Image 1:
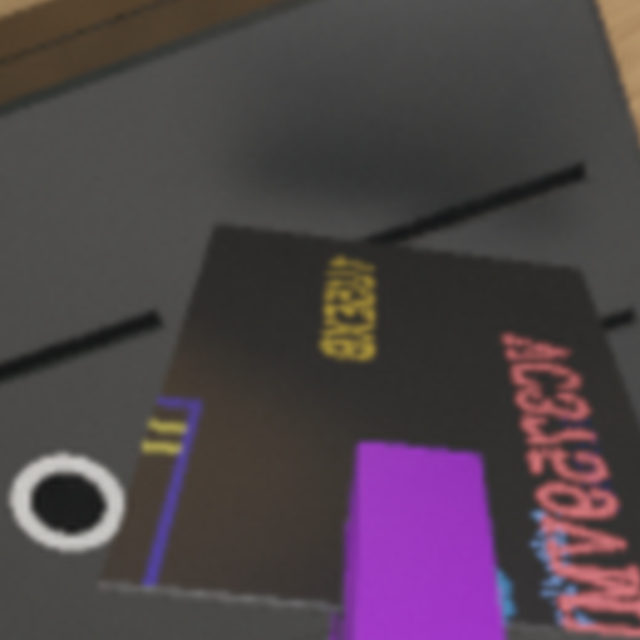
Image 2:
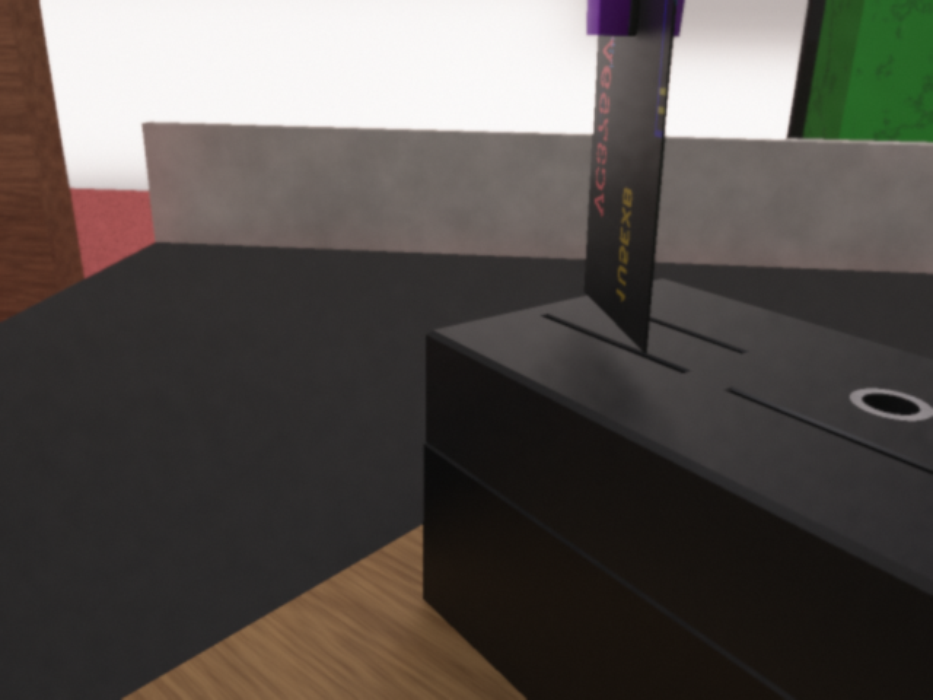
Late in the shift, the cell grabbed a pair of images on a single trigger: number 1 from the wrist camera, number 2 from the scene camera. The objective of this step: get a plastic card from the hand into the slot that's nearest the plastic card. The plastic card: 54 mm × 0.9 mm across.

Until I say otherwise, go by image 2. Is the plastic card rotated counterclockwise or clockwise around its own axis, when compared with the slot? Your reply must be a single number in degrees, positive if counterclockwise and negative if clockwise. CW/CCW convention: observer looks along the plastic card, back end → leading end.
-28
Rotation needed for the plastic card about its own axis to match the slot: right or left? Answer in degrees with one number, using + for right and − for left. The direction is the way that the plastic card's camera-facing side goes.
28
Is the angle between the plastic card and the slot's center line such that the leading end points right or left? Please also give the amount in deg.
Right, 1°
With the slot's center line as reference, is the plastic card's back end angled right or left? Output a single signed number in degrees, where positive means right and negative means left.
-1
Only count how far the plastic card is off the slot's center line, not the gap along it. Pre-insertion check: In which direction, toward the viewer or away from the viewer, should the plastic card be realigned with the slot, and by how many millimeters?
Away from the viewer, 1.7 mm
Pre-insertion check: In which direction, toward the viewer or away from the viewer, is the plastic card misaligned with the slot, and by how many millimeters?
Toward the viewer, 1.7 mm
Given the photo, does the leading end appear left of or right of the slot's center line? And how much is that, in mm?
Right, 0.3 mm
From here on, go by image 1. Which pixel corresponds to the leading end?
(399, 248)
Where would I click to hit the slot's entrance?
(410, 232)
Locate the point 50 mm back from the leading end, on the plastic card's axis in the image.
(407, 414)
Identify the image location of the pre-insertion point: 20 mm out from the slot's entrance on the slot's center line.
(412, 288)
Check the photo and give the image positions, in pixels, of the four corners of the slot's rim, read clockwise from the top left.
(237, 284), (583, 165), (587, 180), (244, 298)
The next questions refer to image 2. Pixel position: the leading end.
(612, 319)
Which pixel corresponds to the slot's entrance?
(608, 340)
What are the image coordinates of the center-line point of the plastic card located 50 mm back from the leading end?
(624, 139)
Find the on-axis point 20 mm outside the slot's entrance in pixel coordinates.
(615, 274)
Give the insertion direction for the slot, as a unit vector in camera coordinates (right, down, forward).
[-0.02, 0.93, 0.36]
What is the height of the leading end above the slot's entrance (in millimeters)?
7.1 mm
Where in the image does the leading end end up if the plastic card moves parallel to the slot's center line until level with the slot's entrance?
(609, 342)
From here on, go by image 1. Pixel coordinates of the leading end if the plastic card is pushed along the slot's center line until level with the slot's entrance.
(399, 229)
